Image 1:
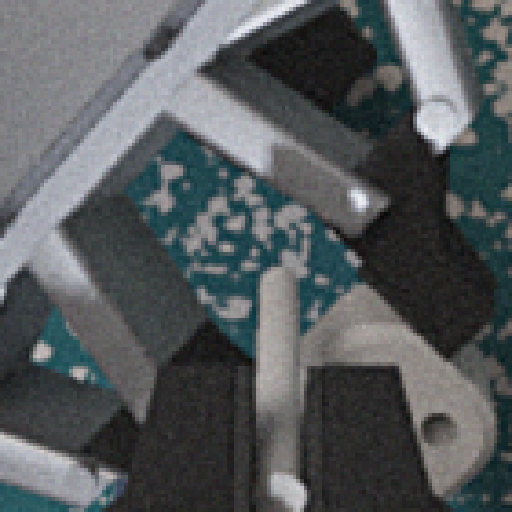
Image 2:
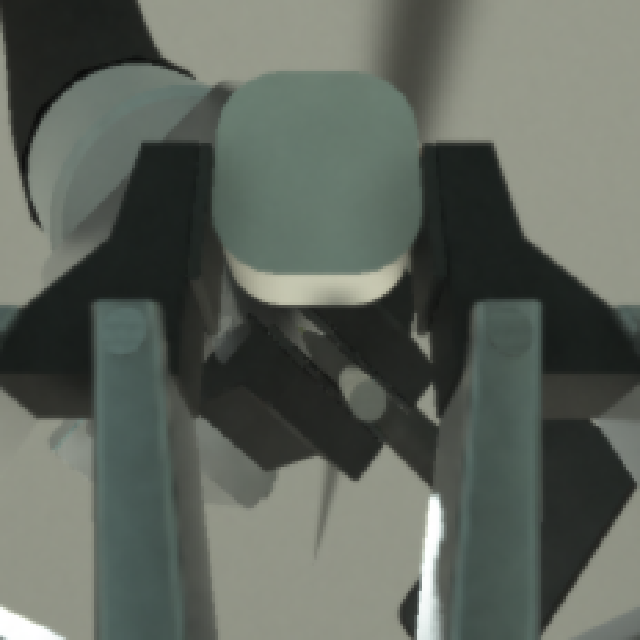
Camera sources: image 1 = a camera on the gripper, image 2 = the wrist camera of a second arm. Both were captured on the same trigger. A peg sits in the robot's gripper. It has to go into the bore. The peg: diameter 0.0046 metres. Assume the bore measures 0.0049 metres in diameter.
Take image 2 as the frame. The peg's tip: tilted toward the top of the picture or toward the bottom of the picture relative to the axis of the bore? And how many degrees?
10 degrees down
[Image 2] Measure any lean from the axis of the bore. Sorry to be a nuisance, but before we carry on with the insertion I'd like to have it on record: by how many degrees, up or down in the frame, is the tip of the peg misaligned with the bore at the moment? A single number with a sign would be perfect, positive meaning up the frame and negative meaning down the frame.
-10°
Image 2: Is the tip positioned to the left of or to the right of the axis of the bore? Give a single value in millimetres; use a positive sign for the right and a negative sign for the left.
1
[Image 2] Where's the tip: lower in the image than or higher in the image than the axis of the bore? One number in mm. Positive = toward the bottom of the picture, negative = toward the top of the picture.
28
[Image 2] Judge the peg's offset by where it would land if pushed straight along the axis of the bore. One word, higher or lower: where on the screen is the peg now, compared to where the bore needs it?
lower
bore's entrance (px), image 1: (438, 430)
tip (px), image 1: (279, 284)
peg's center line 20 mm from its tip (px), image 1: (279, 368)
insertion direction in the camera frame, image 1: [0.11, -0.20, 0.97]
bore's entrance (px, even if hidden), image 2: (355, 179)
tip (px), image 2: (368, 400)
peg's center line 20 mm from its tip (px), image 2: (359, 389)
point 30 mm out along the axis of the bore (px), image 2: (348, 238)
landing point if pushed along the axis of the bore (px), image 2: (369, 398)
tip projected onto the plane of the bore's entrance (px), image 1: (282, 276)
